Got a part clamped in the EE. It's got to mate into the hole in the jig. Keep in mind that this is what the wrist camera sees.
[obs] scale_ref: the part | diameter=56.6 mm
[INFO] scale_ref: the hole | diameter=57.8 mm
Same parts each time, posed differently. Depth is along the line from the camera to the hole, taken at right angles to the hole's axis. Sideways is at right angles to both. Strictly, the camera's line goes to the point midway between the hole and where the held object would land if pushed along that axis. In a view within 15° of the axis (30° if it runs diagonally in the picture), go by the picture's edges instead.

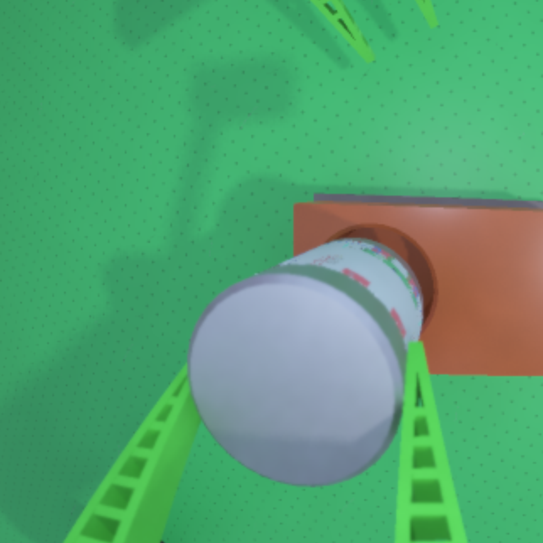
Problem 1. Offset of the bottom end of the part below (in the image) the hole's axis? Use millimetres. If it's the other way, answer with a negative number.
1
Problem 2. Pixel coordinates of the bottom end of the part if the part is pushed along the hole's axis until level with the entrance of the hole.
(365, 293)
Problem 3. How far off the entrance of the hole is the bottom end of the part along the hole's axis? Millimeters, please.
Hard to tell when looking along the axis: about 11 to 36 mm. A side view would settle it.

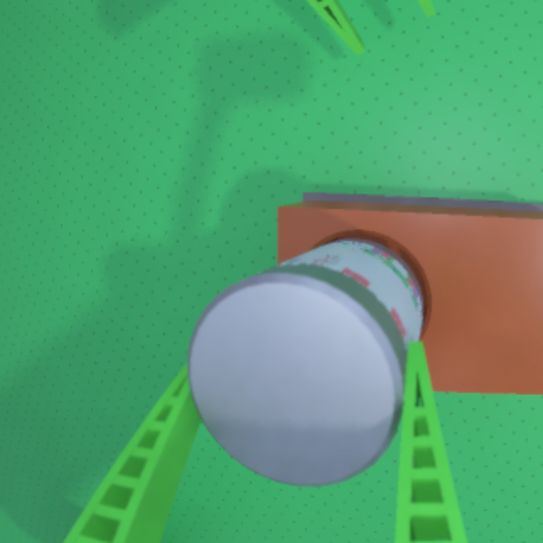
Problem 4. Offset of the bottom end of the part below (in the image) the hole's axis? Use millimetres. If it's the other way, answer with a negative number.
0
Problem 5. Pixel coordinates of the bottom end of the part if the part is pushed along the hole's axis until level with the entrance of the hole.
(358, 302)
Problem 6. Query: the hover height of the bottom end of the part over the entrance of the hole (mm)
7

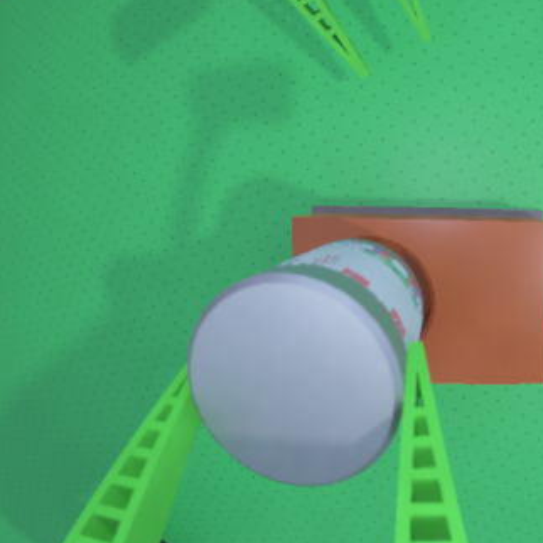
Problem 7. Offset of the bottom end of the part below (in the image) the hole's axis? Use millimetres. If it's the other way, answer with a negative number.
-4
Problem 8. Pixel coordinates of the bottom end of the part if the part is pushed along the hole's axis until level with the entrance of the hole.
(366, 293)
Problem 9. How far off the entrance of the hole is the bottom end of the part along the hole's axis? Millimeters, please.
Hard to tell from this far: about 13 to 38 mm. A closer look would help.

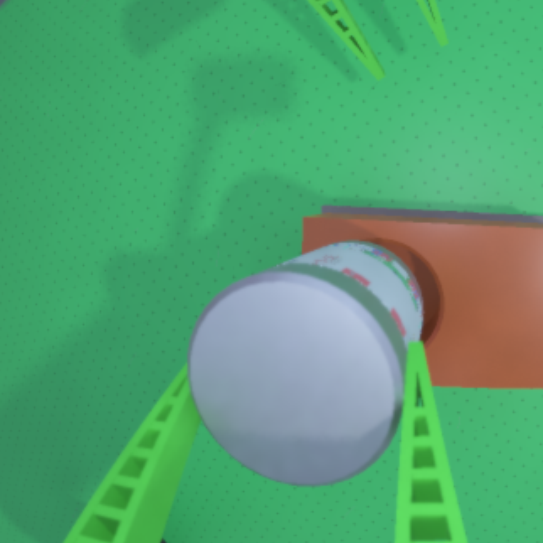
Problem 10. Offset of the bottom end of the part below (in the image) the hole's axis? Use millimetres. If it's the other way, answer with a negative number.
-4
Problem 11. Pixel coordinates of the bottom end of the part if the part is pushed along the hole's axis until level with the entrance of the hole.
(366, 295)
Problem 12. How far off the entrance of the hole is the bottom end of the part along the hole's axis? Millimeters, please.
Hard to tell when looking along the axis: about 14 to 39 mm. A side view would settle it.

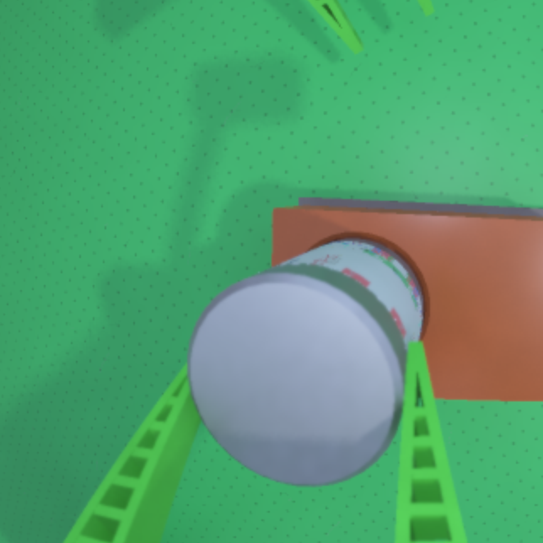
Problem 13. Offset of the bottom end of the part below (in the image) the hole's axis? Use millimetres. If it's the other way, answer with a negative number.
0
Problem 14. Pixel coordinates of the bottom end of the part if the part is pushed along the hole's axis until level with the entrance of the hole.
(356, 305)
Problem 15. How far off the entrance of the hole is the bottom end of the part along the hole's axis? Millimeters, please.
Hard to tell from this far: about 0 to 11 mm. A closer look would help.

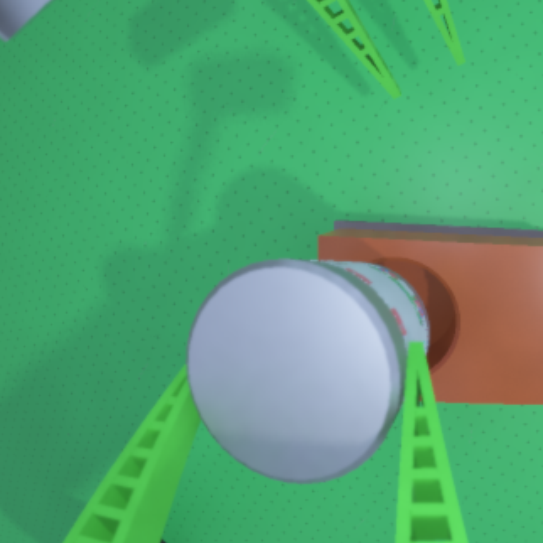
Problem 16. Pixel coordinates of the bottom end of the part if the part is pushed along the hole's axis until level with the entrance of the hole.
(372, 314)
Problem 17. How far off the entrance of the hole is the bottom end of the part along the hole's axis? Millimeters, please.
Hard to tell from this far: about 14 to 40 mm. A closer look would help.

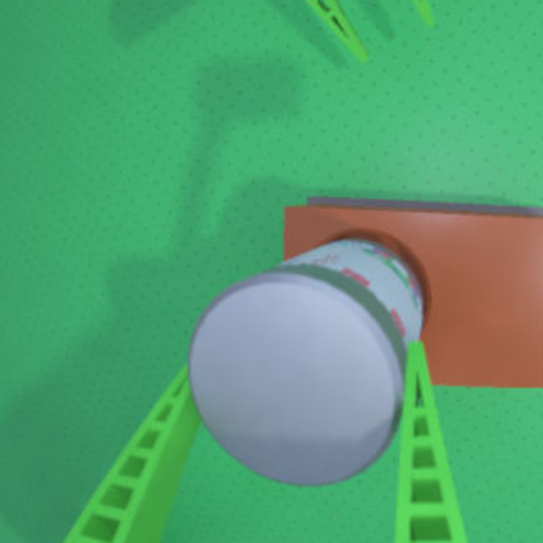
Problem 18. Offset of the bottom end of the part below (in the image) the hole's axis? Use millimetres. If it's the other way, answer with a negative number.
0
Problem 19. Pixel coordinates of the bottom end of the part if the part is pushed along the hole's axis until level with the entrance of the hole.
(362, 298)
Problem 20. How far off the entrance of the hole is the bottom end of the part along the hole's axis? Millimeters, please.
Hard to tell from this far: about 3 to 27 mm. A closer look would help.

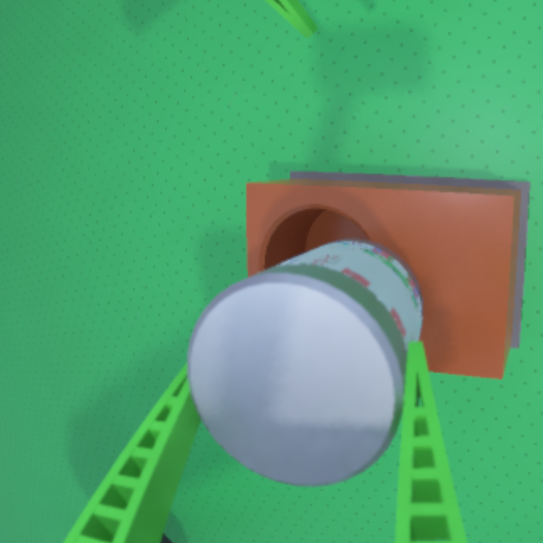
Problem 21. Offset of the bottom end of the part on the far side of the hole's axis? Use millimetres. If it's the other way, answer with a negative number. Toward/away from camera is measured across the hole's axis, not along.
-14
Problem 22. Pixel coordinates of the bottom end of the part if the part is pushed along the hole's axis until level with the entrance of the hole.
(365, 299)
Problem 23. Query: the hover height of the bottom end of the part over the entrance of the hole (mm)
12
